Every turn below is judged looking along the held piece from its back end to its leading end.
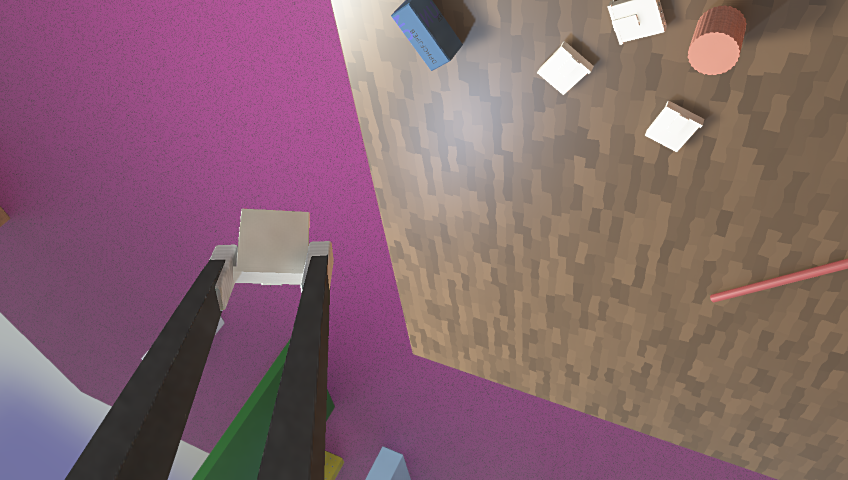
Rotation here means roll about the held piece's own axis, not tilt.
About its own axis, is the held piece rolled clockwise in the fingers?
yes
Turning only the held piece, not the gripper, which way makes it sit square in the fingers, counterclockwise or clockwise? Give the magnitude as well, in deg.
counterclockwise, 12°
